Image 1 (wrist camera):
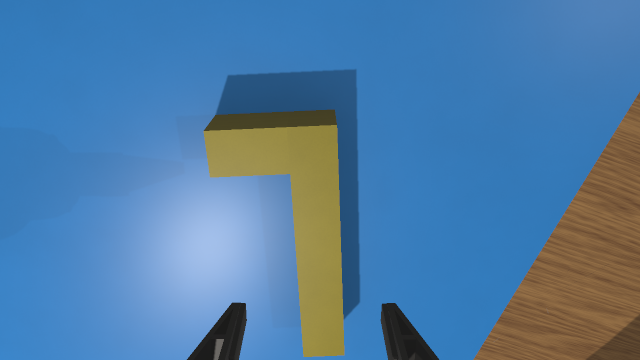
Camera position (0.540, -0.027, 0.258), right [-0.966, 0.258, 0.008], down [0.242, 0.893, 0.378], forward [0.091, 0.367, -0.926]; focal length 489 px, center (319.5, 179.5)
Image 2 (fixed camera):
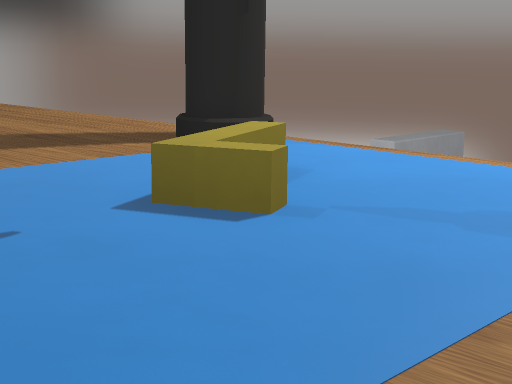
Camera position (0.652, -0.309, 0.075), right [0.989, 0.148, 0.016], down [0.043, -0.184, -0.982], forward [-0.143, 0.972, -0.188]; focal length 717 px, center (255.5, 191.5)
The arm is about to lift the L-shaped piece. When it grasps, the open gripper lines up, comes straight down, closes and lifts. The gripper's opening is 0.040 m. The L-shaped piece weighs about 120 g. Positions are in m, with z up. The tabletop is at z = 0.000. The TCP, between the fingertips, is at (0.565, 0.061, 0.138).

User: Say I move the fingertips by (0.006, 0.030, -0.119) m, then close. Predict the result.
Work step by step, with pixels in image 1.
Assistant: Open fingertips: (281, 221) and (355, 221)
Their height above the table: 0.019 m
Way in: clear.
The fingers overlap it by 0.011 m from their tips.
Width at the pads: 0.024 m
Once gripped, the pads press on it head-on.
Weight: about 120 g
Center of mass: (304, 218), 0.007 m horizontally from the middle of where it's gripped
The pads can hold that.
Answer: It's held firmly, and lifts cleanly.

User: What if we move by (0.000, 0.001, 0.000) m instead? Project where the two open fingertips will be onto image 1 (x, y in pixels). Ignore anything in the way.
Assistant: (247, 313) and (381, 314)

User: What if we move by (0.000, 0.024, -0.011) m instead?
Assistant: (272, 345) and (391, 346)

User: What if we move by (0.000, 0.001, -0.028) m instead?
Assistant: (257, 262) and (371, 263)

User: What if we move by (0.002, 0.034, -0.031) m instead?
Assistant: (280, 332) and (385, 332)

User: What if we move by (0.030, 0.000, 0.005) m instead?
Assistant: (148, 343) and (285, 343)

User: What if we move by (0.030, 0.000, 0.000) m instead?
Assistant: (150, 333) and (283, 333)
